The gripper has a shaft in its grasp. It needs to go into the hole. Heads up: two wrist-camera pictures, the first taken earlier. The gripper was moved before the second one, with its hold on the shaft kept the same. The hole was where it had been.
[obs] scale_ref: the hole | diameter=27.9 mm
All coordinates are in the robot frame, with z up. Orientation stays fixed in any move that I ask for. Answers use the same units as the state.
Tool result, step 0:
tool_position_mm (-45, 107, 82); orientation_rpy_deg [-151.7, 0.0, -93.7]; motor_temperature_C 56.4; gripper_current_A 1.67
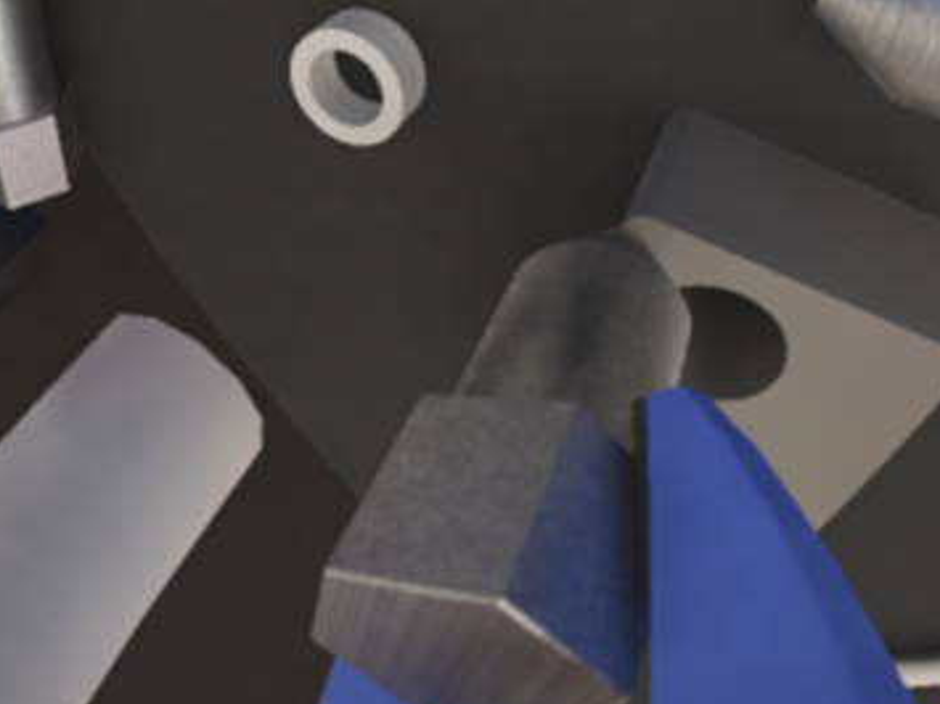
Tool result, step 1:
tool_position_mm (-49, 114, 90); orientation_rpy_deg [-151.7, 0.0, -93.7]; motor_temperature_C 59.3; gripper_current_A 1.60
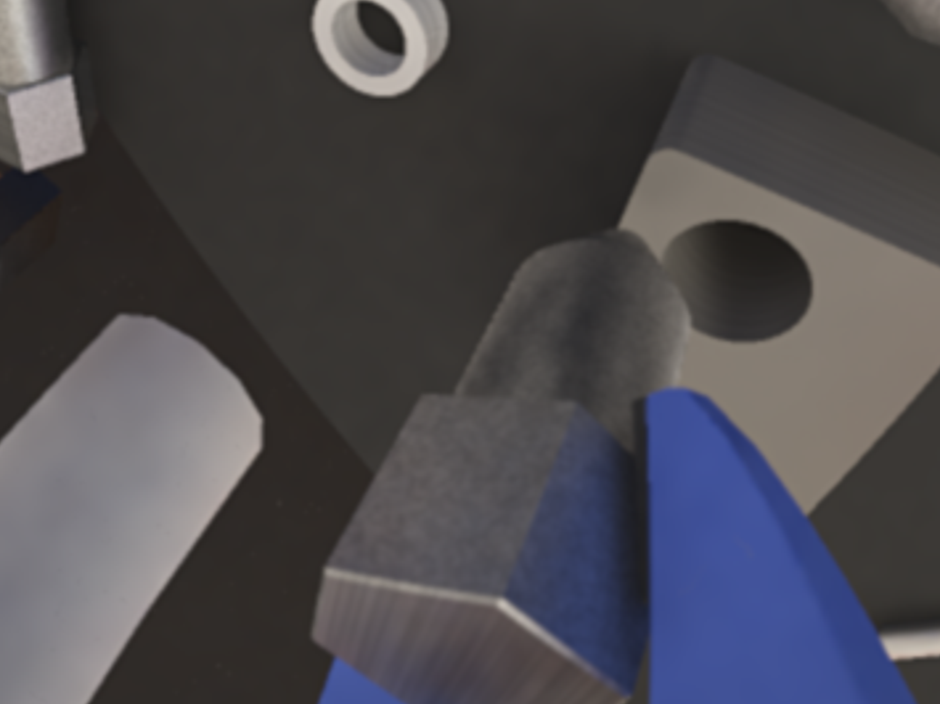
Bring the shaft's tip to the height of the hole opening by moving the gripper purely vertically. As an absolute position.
(-49, 114, 80)
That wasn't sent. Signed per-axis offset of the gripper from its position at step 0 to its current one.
(-4, 7, 8)
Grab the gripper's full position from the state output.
(-49, 114, 90)
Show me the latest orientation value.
[-151.7, 0.0, -93.7]
